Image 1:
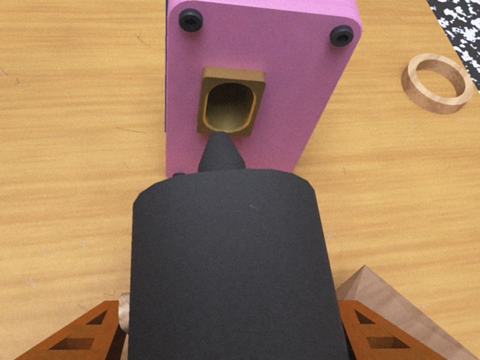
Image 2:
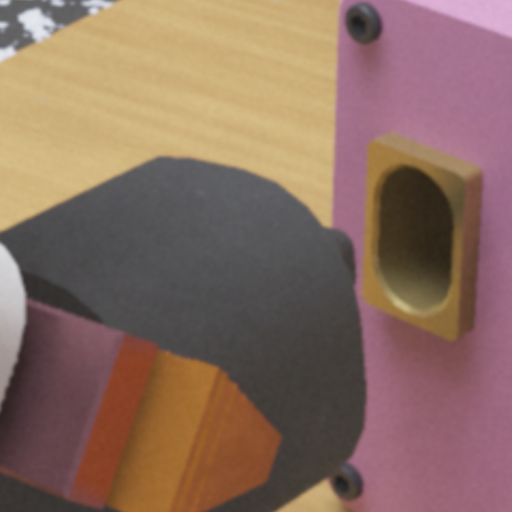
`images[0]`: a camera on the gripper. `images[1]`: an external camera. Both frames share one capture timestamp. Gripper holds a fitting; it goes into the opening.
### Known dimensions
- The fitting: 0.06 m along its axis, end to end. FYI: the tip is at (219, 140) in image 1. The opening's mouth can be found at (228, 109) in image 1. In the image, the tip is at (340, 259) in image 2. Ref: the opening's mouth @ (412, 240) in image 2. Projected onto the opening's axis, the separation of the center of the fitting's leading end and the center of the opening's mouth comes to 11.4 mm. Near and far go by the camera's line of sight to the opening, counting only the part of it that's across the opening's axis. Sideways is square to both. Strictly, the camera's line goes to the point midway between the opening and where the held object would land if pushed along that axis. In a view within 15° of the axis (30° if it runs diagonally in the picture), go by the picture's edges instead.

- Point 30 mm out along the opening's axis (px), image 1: (231, 201)
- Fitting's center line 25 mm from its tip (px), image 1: (226, 224)
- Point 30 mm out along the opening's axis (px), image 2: (262, 317)
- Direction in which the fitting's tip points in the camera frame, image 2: [0.66, -0.32, 0.68]
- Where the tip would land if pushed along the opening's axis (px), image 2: (395, 231)
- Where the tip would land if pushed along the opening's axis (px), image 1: (218, 108)

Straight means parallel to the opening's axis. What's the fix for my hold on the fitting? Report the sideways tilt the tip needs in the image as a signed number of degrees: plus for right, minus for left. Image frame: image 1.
3°

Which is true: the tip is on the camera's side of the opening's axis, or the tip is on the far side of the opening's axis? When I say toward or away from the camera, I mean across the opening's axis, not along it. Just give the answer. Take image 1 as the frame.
Camera's side

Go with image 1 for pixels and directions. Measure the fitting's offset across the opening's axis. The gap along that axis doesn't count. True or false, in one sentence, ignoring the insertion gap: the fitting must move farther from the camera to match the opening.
True, it must move farther from the camera.

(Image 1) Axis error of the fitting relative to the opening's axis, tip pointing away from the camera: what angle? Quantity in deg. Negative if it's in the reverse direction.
0

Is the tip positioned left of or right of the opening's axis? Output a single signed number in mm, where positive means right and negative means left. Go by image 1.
-2.9

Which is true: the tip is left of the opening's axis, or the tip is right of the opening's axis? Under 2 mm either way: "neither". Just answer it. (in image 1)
Left

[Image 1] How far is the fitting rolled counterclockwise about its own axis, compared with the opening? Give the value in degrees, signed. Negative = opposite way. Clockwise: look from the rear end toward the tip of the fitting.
8

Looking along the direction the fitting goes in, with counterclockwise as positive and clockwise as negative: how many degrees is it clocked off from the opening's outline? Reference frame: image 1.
8°
